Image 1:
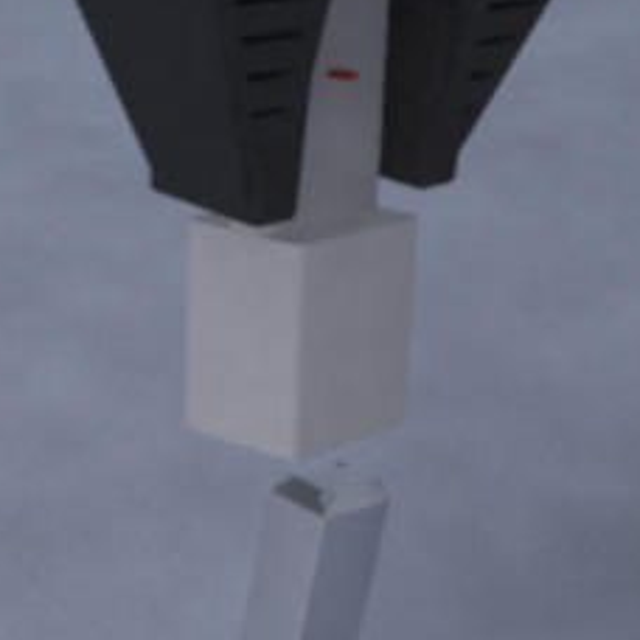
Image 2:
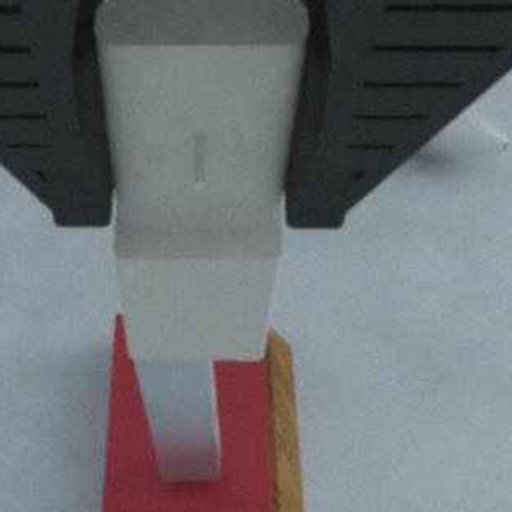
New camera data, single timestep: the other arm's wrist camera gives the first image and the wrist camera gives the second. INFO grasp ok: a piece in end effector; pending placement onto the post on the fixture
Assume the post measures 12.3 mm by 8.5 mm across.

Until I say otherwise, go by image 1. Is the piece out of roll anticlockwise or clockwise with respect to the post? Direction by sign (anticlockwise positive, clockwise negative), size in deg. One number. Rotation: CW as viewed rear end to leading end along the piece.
-1.0

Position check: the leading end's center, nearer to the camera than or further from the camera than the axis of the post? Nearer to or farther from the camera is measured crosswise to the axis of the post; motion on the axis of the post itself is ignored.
nearer

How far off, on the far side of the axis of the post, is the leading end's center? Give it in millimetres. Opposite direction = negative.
-2.0

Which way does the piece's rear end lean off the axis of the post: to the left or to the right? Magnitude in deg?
left, 8.9°

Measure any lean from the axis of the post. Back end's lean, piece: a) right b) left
b

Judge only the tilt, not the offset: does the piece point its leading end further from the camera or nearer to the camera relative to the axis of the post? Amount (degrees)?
nearer, 0.5°
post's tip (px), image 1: [334, 478]
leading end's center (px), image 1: [295, 424]
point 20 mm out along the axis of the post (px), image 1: [371, 308]
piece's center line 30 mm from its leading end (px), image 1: [306, 150]
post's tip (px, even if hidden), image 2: [169, 325]
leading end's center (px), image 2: [196, 314]
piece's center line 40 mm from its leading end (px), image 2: [200, 83]
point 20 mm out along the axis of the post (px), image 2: [154, 227]
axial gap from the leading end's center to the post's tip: 6.0 mm
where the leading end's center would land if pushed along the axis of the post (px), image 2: [199, 339]
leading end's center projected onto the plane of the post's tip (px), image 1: [285, 474]
